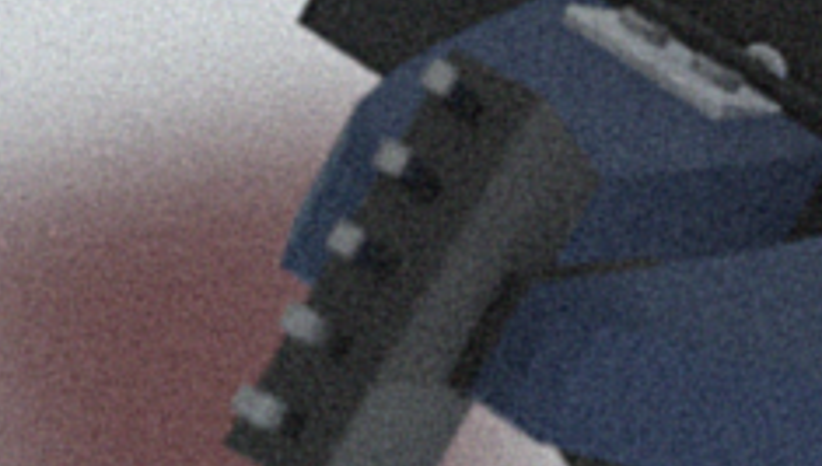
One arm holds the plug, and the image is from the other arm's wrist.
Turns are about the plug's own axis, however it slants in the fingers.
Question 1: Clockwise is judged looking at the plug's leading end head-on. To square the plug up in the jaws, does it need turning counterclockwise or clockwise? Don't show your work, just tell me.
clockwise

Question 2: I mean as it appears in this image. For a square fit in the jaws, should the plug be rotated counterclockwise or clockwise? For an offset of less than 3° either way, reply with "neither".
clockwise

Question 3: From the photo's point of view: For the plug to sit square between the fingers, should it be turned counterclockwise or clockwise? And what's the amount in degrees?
clockwise, 5°
